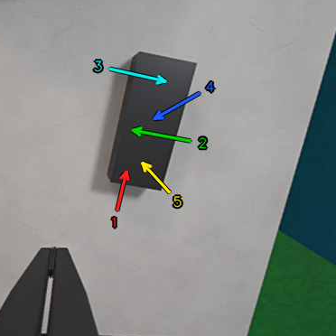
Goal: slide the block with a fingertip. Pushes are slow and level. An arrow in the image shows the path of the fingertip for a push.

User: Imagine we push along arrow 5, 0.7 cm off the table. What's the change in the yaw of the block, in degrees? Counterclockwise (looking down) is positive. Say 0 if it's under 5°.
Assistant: -16
